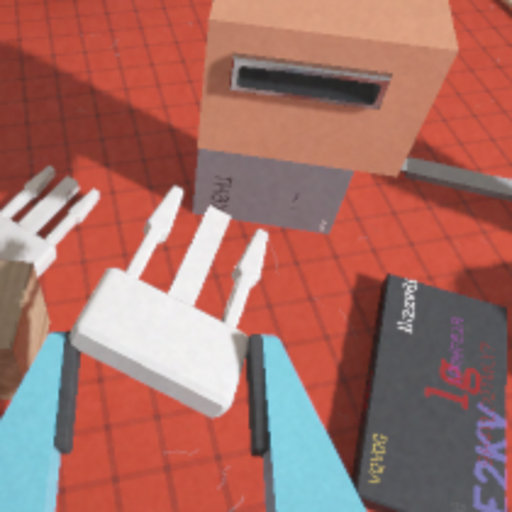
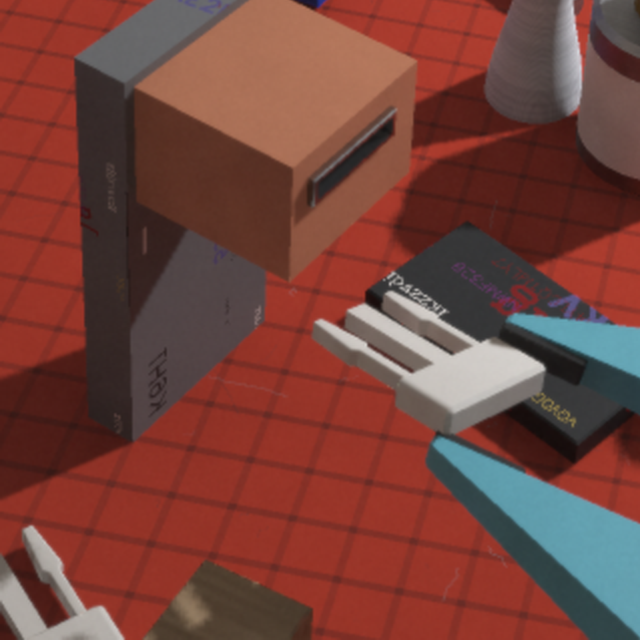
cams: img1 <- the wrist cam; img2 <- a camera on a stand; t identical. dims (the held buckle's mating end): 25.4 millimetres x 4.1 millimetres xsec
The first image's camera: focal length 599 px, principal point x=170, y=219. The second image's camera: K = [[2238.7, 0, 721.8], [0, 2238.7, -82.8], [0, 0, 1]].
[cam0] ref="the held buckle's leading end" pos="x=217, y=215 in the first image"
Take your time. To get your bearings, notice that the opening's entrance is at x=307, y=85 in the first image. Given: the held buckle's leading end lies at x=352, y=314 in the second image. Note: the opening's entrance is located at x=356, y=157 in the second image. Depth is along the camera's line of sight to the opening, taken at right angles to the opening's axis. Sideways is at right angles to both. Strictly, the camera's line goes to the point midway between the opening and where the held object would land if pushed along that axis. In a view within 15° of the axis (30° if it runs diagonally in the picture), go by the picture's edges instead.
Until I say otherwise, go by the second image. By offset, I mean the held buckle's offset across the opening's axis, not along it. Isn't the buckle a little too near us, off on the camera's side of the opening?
No
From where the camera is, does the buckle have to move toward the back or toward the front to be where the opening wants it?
front
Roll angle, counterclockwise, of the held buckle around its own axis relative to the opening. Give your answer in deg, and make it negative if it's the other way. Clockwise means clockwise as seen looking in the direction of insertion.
-15
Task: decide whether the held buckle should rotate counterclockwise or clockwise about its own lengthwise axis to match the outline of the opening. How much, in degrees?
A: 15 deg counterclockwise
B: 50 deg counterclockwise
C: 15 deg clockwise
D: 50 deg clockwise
A
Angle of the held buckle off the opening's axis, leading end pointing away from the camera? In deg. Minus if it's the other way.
13
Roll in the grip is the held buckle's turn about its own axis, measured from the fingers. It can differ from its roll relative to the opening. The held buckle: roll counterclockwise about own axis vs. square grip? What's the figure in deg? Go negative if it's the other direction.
-18
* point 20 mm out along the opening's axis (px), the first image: x=303, y=162
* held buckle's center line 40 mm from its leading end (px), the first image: x=151, y=363
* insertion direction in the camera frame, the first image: [0.17, -0.77, 0.61]
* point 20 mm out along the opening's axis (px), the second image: x=435, y=197
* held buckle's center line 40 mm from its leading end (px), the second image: x=489, y=397
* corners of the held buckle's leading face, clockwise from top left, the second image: x=313, y=322, x=392, y=290, x=390, y=307, x=311, y=339
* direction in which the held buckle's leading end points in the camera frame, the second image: [-0.78, -0.32, 0.54]
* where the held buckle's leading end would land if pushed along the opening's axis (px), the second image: x=314, y=294
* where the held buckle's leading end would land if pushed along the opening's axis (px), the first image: x=222, y=181
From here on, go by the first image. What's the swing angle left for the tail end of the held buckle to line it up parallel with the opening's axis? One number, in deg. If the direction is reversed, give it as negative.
-10
